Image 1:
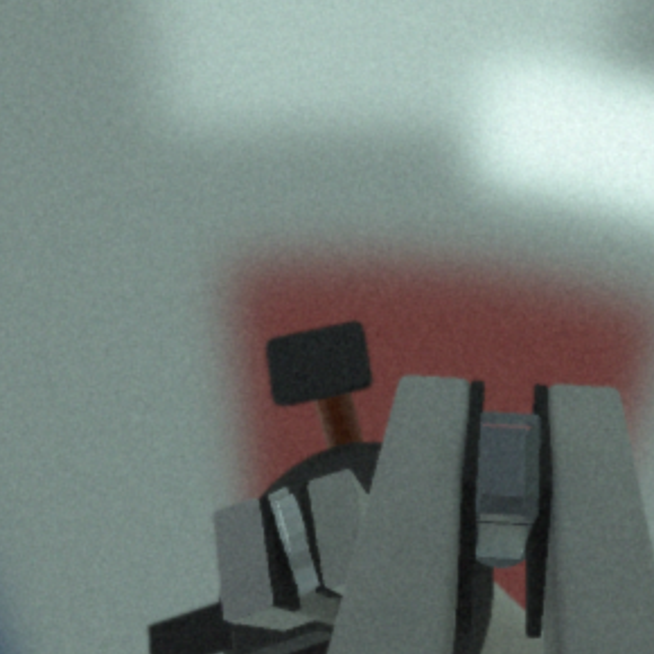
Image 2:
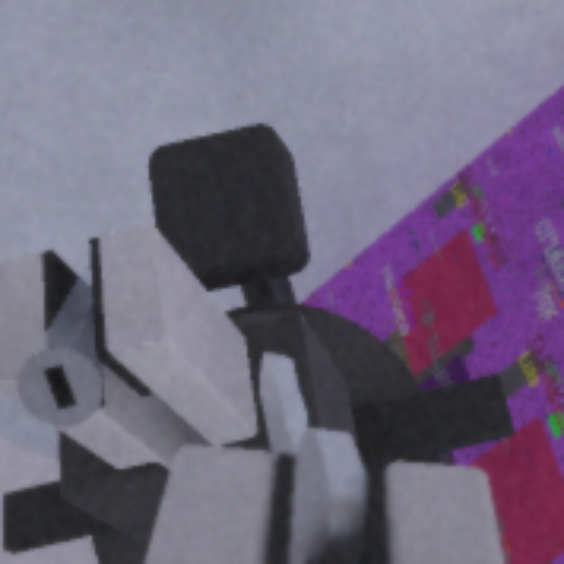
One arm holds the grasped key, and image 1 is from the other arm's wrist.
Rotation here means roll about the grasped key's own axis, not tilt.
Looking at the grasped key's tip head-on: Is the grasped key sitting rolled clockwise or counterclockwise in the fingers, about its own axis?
Counterclockwise

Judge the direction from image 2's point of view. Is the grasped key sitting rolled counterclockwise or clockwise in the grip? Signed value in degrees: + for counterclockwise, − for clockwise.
-9

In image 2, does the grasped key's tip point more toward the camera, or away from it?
Away
